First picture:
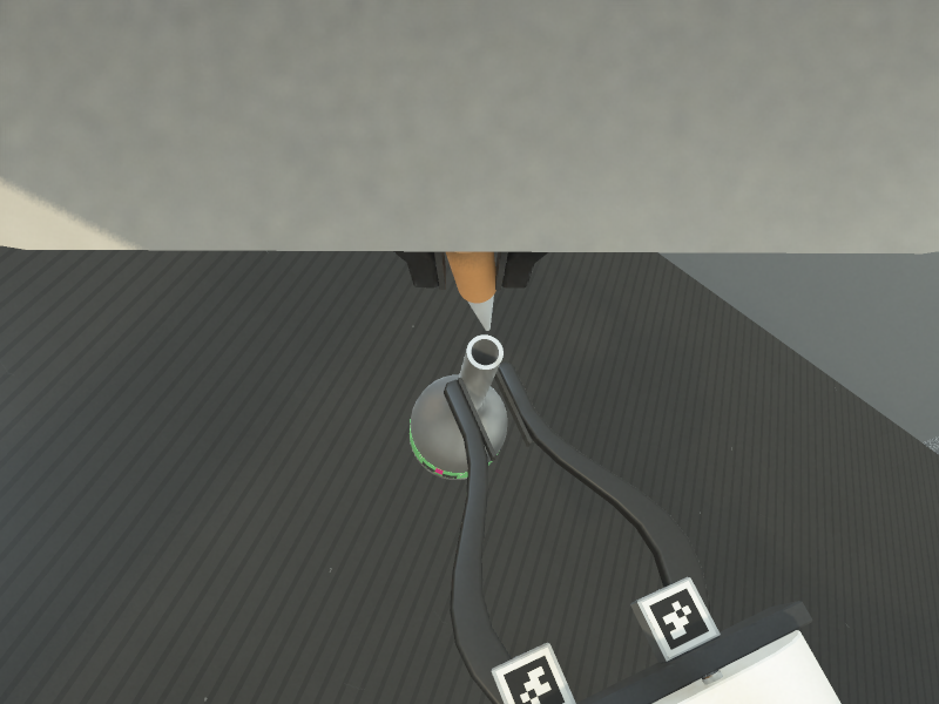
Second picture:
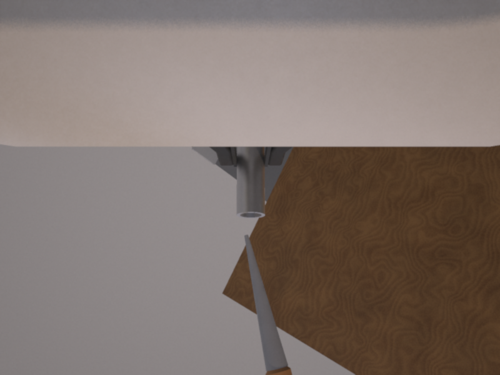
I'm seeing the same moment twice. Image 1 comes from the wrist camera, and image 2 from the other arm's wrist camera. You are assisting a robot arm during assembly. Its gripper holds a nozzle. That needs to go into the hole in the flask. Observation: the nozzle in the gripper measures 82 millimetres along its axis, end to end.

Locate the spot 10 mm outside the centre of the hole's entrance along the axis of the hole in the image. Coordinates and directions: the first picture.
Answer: (489,339)

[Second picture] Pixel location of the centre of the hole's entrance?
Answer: (250,215)

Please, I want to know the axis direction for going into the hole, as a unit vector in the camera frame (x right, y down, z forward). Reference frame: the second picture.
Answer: [0.00, -0.96, 0.29]

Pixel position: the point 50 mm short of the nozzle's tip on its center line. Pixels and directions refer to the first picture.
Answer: (476,279)

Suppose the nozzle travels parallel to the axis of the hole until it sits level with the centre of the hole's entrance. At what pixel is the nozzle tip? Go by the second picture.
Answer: (246,217)

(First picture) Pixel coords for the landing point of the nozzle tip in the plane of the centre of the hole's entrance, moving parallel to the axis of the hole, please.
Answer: (484,336)

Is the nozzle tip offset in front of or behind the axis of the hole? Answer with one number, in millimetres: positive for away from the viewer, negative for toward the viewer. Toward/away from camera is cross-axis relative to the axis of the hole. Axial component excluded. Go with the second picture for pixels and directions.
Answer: 4.3

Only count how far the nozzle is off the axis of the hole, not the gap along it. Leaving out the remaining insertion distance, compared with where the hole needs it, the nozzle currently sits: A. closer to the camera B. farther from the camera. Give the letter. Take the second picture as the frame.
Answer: B

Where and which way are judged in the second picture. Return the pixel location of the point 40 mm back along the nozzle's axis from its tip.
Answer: (272,348)

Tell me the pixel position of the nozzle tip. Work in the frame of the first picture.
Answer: (487,328)

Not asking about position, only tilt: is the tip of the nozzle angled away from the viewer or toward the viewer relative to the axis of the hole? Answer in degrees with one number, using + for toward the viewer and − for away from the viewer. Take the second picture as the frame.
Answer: -6

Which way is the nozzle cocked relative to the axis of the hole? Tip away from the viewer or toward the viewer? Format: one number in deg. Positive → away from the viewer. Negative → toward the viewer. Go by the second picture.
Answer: 6

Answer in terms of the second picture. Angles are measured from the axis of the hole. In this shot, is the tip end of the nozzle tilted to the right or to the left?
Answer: It's tilted to the left.

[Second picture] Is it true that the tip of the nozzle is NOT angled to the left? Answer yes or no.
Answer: no

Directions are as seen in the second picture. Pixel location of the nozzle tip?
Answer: (246,235)

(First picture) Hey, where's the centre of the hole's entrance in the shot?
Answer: (485,352)

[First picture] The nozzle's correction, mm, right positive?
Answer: 1.6 mm

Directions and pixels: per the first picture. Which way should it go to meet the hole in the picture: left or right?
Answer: Right

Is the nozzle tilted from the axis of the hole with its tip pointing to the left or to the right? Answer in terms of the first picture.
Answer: Right

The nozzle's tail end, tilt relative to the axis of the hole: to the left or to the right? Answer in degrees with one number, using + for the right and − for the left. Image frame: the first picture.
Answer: -6
